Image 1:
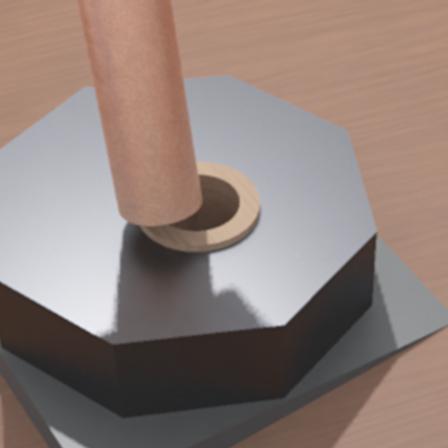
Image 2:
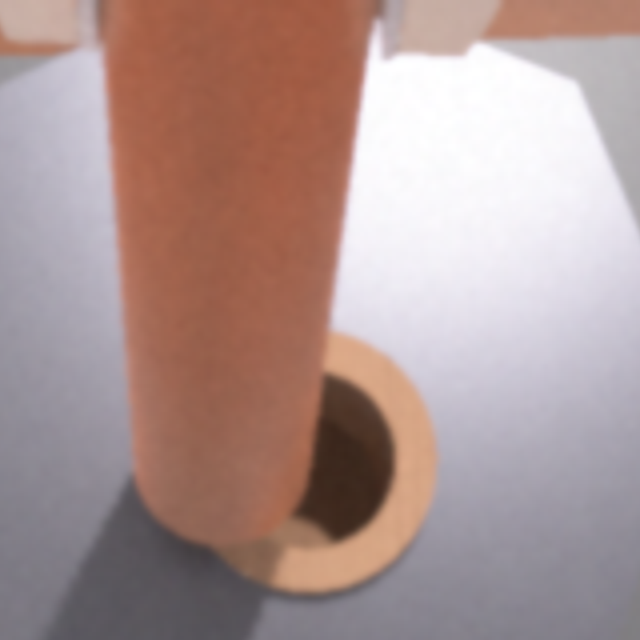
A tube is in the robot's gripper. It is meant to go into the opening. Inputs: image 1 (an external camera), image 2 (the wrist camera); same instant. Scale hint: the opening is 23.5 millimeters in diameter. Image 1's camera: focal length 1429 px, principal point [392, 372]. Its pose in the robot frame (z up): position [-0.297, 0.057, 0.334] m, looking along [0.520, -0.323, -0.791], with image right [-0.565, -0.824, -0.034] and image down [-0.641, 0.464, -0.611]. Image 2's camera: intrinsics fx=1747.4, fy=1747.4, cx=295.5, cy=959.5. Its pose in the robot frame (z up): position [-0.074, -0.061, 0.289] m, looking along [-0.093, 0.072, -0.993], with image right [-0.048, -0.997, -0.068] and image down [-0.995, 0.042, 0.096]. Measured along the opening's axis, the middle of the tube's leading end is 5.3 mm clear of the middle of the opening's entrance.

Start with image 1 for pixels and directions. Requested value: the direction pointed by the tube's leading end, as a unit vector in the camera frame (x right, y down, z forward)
[0.06, 0.81, 0.59]
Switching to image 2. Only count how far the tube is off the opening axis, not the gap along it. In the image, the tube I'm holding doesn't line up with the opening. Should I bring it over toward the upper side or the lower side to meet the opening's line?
upper
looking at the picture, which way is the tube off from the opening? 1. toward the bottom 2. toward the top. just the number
1
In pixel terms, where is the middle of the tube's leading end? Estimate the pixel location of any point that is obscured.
[221, 462]
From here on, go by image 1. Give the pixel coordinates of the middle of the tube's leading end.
[160, 204]
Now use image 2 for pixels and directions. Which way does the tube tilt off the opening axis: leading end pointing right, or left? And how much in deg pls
1.0° left
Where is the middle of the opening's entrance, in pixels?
[309, 459]
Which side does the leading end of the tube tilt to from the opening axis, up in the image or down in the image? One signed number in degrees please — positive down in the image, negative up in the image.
14.0
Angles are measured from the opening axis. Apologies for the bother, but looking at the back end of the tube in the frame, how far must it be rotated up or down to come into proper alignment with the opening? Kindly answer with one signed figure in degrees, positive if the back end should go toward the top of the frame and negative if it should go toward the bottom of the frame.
-14.0°
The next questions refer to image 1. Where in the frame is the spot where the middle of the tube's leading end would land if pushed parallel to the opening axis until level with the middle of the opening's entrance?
[161, 219]
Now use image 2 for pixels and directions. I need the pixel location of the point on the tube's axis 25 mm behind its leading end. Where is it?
[224, 369]
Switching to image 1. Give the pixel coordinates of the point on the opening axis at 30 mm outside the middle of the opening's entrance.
[192, 116]
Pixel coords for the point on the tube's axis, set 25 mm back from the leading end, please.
[145, 120]
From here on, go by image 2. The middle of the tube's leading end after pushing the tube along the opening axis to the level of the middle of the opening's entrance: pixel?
[221, 470]
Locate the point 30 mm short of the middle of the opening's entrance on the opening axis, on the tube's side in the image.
[321, 409]
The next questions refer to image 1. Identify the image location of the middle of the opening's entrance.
[197, 202]
